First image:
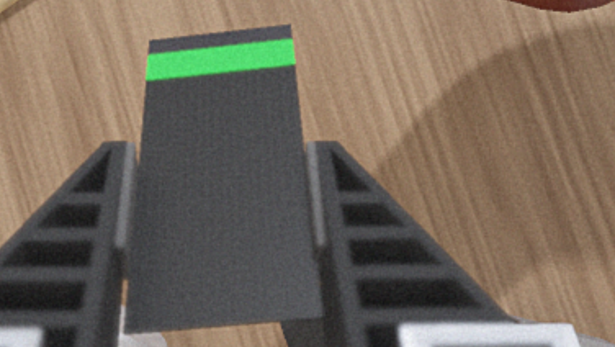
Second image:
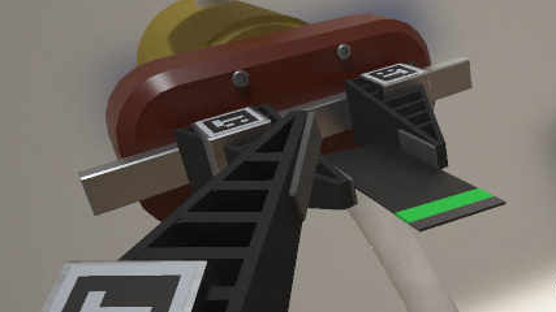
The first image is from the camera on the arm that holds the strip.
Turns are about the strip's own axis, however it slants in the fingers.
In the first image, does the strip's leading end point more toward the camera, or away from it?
away
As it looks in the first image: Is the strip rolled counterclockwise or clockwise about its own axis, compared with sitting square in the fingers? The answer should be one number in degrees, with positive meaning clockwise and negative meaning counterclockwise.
-8
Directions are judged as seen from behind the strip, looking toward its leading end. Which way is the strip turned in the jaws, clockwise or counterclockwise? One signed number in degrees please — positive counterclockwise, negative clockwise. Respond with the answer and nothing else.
8
